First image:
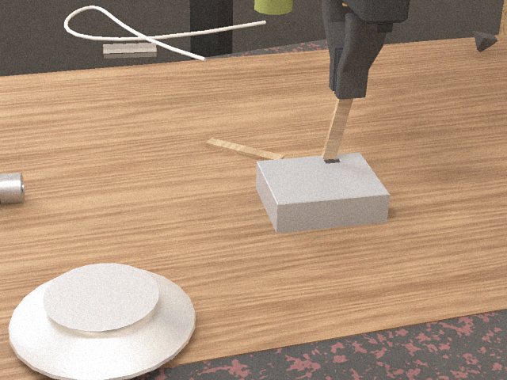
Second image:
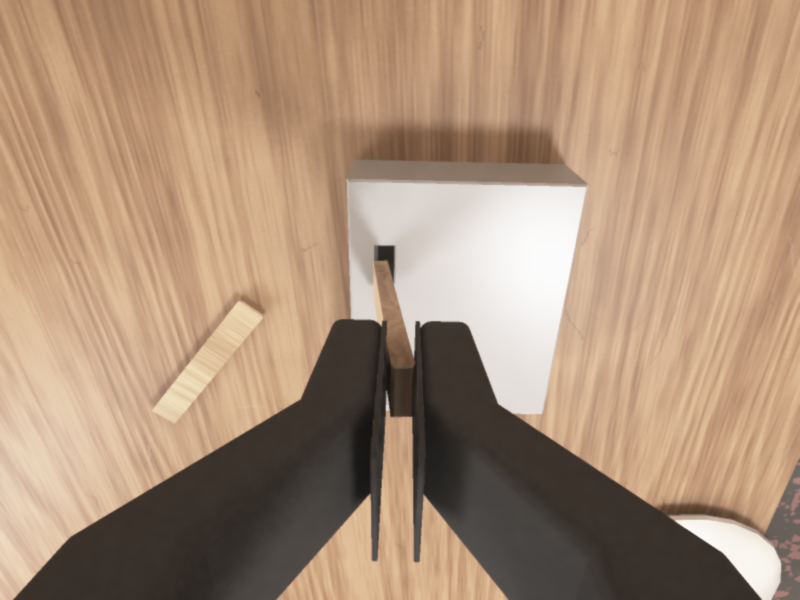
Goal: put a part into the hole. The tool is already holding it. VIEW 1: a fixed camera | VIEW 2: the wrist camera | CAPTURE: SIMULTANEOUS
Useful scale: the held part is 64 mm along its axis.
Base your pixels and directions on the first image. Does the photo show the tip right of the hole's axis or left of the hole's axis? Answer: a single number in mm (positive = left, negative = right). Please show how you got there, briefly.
Tip at [328, 158], hole at [332, 161]
Gap along the axis ≈ 1.9 mm
Pushed straight in, it lands at [328, 160]
Its miss has a component of 4.6 px left
Scale that way ≈ 1.4 px/mm
Offset = 4.6 / 1.4 = 3.3 mm
Answer: 3.3

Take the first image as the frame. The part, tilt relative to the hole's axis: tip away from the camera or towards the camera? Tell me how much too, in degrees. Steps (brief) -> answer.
Tip at [328, 158]
30 mm back along its center line: [338, 122]
If it were straight, that would be at [331, 120]
The difference has a component of 0.9 px towards the camera
At about 0.6 px/mm, that's 0.9 / 0.6 = 1.5 mm
Its rear end leans asin(1.5 / 30) = 3° that way, so its tip points away from the camera
Answer: 3° away

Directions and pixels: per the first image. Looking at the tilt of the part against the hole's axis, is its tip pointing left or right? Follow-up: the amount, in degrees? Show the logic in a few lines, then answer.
Tip at [328, 158]
30 mm back along its center line: [338, 122]
If it were straight, that would be at [331, 120]
The difference has a component of 7.7 px right
At about 1.44 px/mm, that's 7.7 / 1.44 = 5.3 mm
Its rear end leans asin(5.3 / 30) = 10° that way, so its tip points left
Answer: 10° left

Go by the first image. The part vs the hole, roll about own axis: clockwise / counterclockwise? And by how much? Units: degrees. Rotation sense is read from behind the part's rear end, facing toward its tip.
0°
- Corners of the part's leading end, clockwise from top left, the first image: [322, 156], [333, 157], [334, 159], [323, 158]
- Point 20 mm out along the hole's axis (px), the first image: [334, 135]
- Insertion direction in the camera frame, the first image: [-0.02, 0.87, 0.49]
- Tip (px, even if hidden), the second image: [380, 277]
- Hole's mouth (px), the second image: [384, 264]
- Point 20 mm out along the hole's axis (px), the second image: [381, 298]
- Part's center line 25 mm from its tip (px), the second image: [386, 308]
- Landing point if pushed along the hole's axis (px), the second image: [380, 274]

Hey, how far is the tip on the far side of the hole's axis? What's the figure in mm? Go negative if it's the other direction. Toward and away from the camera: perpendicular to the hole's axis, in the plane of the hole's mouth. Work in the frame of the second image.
3.2

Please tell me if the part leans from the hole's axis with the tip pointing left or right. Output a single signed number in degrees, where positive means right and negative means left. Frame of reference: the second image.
-5

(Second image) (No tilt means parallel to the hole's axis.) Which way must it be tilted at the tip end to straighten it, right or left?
right
